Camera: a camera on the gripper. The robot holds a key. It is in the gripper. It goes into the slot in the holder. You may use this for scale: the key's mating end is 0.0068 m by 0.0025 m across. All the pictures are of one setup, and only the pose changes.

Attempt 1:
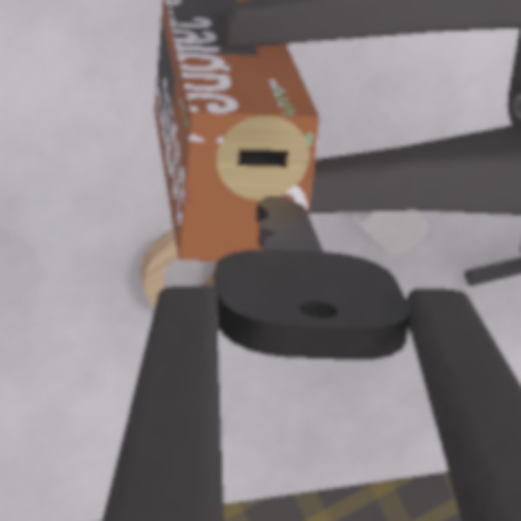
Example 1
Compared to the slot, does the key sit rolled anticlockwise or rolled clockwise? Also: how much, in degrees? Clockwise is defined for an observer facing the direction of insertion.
0°
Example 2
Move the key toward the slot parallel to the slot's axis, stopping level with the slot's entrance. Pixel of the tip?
(261, 165)
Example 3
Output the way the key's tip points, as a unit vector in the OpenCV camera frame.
[-0.03, -0.21, 0.98]

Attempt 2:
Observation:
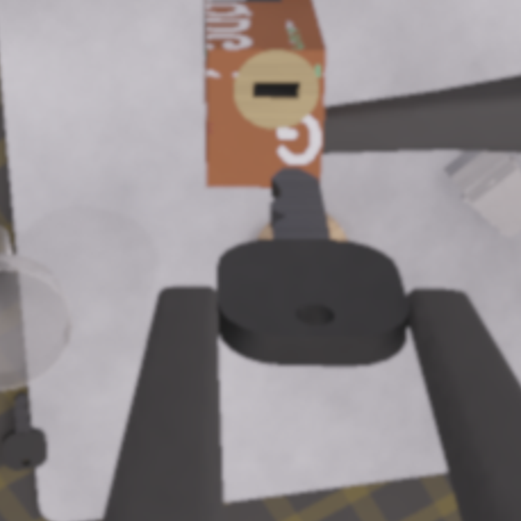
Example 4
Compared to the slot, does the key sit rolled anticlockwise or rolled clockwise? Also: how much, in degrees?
0°
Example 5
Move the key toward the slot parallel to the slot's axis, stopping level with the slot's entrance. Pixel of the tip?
(276, 89)
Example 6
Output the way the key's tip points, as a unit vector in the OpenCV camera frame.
[0.03, -0.33, 0.94]

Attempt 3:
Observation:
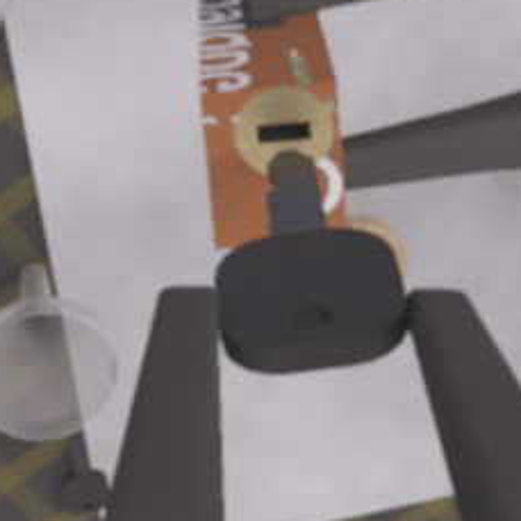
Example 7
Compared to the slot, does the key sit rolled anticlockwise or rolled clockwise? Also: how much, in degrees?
Anticlockwise, 4°
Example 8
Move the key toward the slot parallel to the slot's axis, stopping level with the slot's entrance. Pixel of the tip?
(285, 148)
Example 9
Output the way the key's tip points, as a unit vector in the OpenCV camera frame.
[0.01, -0.40, 0.92]

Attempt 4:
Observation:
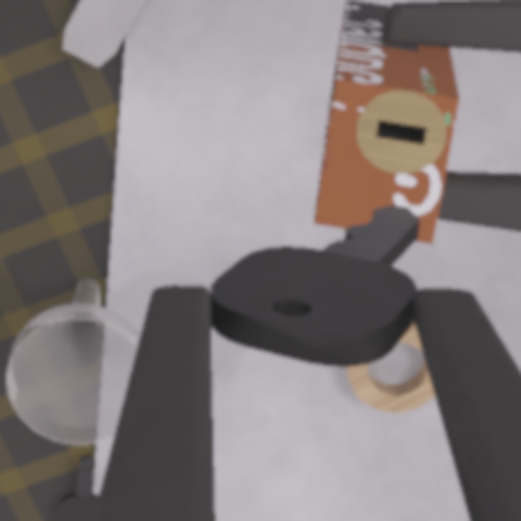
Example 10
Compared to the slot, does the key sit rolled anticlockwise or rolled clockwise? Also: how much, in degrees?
Anticlockwise, 6°
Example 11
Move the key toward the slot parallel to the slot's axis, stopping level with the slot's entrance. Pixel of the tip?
(397, 148)
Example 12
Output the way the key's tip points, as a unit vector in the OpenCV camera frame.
[0.48, -0.18, 0.86]

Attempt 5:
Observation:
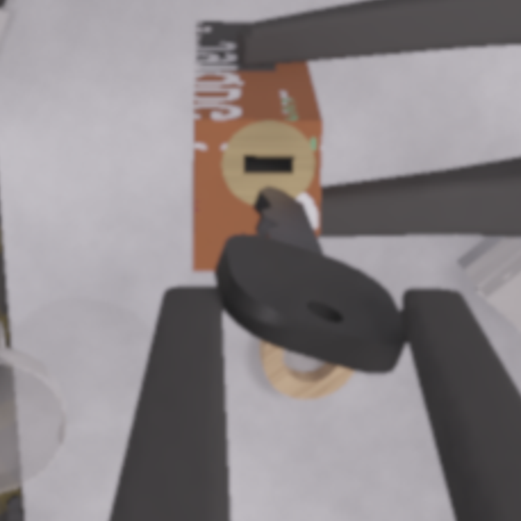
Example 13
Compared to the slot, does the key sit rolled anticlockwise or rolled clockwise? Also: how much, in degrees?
Clockwise, 19°
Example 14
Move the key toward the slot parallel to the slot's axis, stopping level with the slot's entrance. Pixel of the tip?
(268, 163)
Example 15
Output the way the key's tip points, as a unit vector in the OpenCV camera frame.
[-0.04, -0.24, 0.97]
